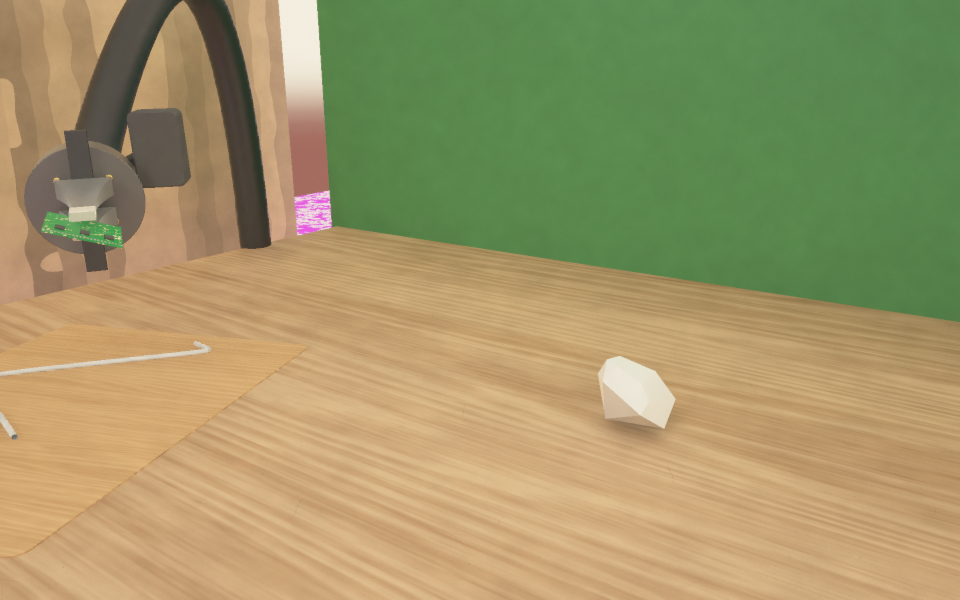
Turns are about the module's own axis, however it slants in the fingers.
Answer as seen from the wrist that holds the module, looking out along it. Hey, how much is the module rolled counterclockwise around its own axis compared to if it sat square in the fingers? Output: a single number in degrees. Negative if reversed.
19.0
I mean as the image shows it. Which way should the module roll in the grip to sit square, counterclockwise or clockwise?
Counterclockwise
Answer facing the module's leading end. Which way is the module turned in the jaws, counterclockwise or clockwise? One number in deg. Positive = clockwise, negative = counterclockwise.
19.0
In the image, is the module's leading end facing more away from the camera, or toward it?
Toward
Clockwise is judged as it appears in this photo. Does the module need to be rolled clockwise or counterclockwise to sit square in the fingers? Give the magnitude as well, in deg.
Counterclockwise, 19.0°
